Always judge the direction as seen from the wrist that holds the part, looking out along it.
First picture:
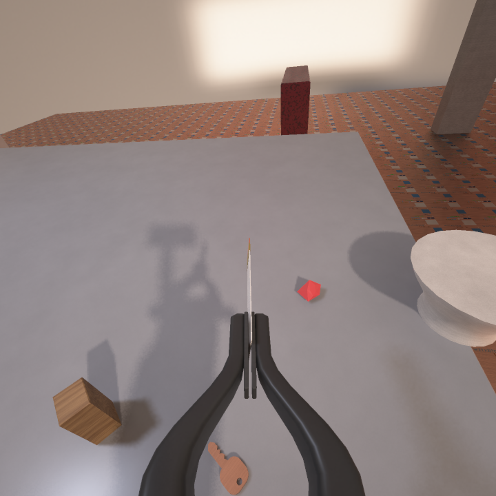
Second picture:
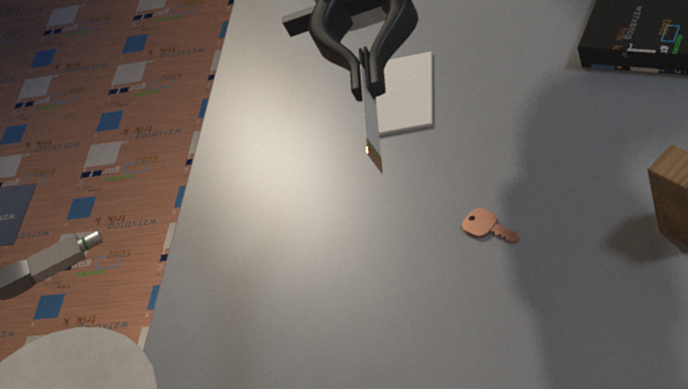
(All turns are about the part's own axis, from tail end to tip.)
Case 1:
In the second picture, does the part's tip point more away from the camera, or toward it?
Toward

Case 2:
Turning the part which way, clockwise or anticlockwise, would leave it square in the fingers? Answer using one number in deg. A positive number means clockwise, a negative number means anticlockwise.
-5
